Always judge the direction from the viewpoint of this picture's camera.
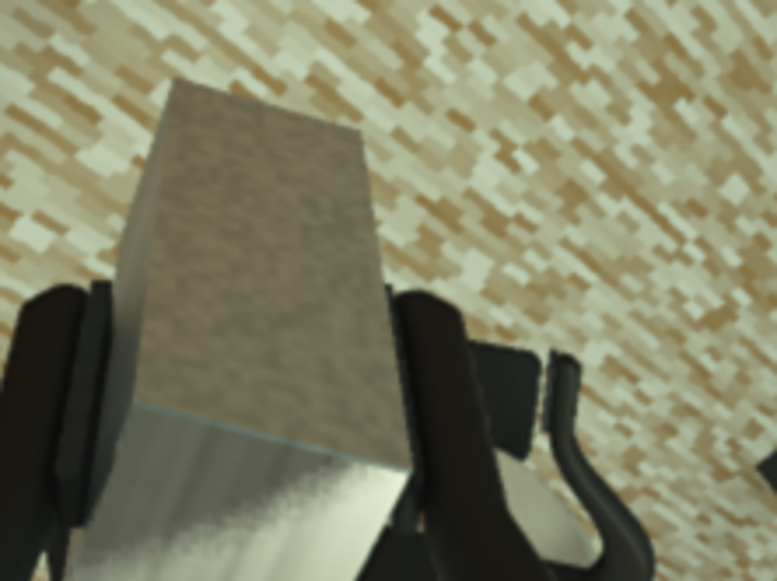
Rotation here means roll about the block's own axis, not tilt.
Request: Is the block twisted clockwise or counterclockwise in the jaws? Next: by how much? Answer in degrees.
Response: 17° clockwise
